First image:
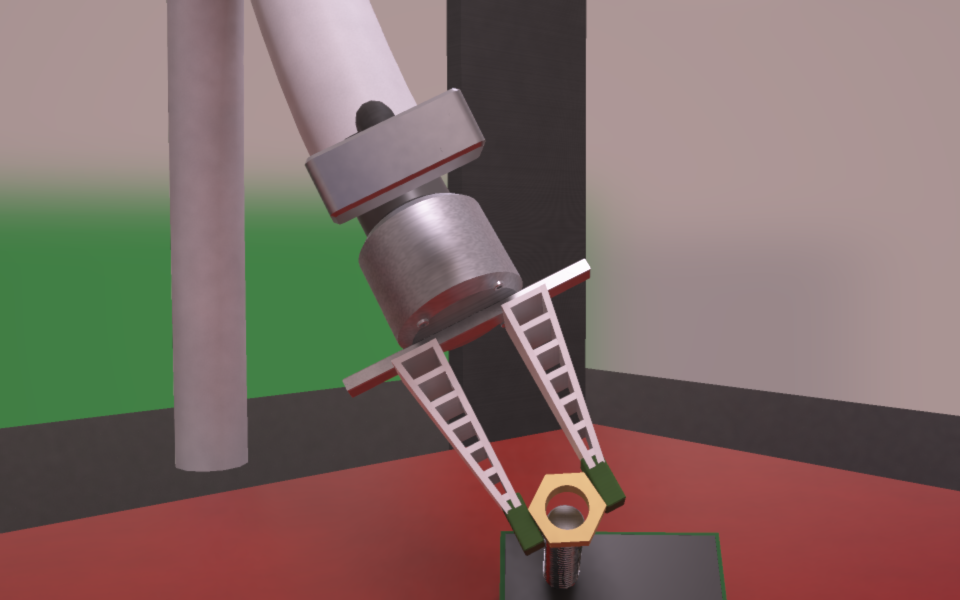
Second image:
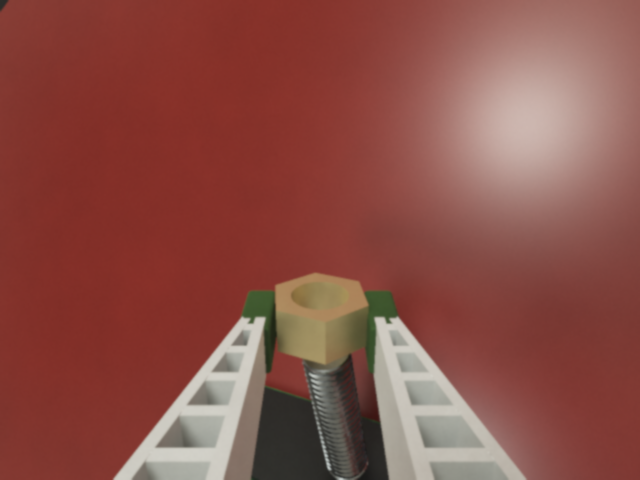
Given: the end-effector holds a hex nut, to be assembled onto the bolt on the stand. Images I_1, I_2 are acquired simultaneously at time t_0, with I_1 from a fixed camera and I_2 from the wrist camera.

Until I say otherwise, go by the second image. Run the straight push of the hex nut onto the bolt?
No. Tilt the hex nut's back end 10 degrees left and 9 degrees closer to the camera, pivoting on its leading end. Shift the hex nut 1 mm right. Then push it straight on.
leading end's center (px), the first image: (567, 513)
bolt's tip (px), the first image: (565, 522)
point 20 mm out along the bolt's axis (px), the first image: (567, 502)
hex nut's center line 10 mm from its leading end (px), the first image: (567, 508)
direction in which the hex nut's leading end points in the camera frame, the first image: [0.09, 0.38, 0.92]
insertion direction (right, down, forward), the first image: [0.04, 0.57, 0.82]
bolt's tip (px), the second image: (326, 352)
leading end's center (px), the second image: (320, 334)
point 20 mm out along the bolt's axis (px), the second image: (316, 302)
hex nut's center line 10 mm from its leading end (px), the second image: (320, 305)
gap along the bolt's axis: 8 mm
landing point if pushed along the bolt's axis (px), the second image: (323, 353)
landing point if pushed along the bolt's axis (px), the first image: (566, 521)
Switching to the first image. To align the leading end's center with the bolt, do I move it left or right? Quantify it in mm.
0 mm
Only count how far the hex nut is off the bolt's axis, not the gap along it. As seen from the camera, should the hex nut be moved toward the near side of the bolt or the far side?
near
